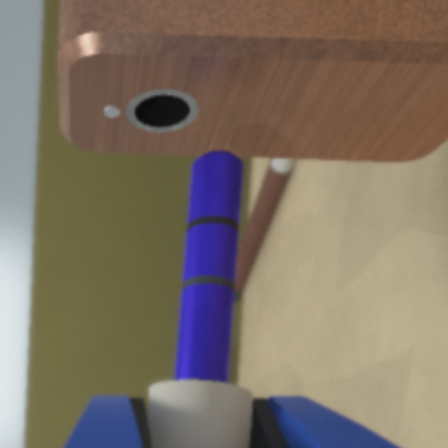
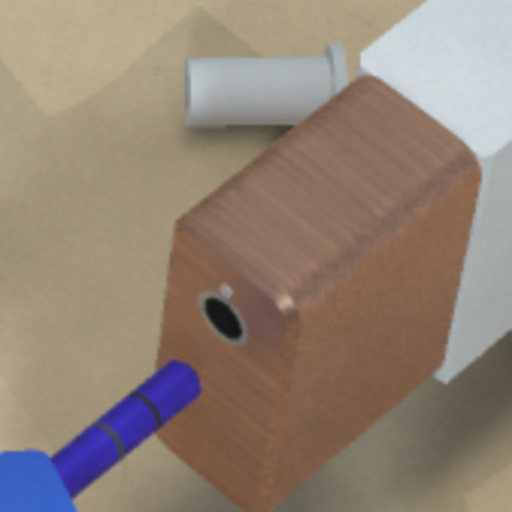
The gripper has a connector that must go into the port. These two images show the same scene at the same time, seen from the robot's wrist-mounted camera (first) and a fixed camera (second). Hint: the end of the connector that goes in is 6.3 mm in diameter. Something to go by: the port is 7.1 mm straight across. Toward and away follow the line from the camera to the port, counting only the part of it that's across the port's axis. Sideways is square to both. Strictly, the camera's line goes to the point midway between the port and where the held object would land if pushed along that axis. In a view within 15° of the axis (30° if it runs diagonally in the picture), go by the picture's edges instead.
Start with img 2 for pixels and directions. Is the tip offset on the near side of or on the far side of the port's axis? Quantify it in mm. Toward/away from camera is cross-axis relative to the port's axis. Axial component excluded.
Far side, 6.6 mm

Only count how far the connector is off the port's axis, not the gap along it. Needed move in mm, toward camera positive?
6.6 mm

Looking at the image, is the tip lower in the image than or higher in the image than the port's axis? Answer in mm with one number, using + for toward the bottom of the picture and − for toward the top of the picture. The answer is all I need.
3.1

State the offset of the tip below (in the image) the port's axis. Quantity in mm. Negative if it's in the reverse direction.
3.1

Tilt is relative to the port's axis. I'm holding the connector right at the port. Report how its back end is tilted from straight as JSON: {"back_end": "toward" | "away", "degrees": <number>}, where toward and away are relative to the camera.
{"back_end": "toward", "degrees": 3}

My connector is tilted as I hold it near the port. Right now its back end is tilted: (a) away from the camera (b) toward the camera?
b
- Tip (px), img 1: (218, 159)
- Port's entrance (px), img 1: (162, 111)
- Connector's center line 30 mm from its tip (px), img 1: (200, 392)
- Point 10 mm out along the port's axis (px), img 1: (159, 186)
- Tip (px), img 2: (188, 375)
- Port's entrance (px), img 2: (223, 318)
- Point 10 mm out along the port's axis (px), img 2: (173, 358)
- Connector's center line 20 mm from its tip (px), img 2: (90, 455)
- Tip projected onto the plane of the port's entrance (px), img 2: (219, 350)
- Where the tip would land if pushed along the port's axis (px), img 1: (219, 112)
